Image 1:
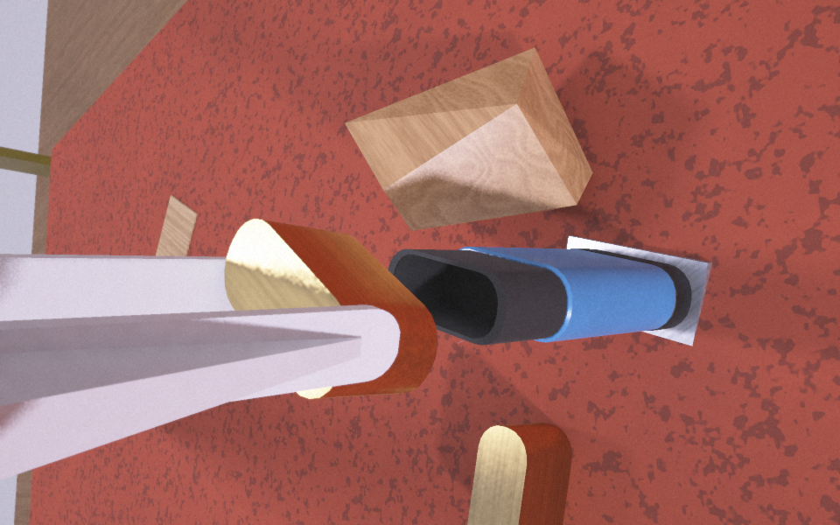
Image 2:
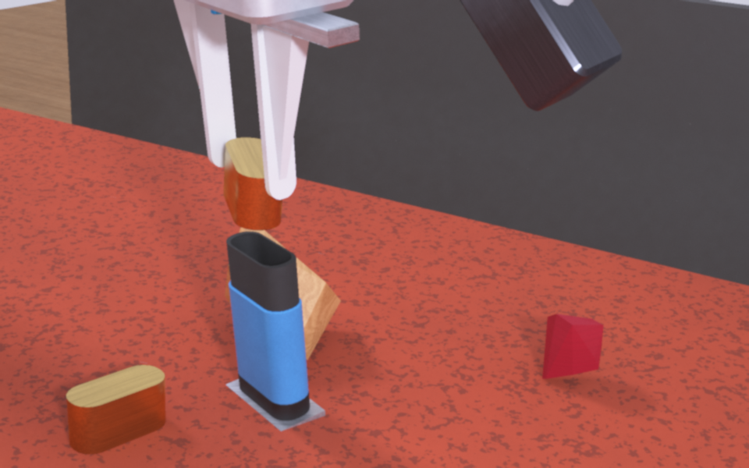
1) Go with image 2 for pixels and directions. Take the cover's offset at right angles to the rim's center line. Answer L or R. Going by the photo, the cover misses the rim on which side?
L
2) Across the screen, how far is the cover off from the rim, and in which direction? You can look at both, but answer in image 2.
2.1 mm to the left
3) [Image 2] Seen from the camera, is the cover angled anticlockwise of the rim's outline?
No
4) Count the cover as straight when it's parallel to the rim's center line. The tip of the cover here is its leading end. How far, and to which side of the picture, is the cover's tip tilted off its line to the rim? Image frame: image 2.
7.9° to the left
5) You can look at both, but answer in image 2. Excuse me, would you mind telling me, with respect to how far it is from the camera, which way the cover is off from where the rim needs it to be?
Too near the camera
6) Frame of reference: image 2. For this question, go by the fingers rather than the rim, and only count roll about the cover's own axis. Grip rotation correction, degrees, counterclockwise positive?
+21.1°
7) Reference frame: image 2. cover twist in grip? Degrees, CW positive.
+21.1°
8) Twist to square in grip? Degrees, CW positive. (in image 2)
-21.1°
